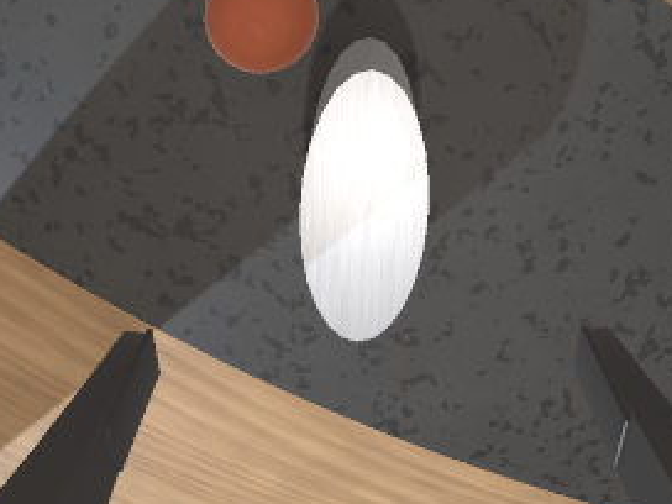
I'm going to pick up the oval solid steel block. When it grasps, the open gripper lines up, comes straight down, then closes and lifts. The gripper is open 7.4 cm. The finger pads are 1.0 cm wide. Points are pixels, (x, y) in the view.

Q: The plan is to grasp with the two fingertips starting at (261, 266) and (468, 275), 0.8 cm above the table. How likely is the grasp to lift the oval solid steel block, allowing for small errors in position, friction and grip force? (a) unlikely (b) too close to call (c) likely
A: b
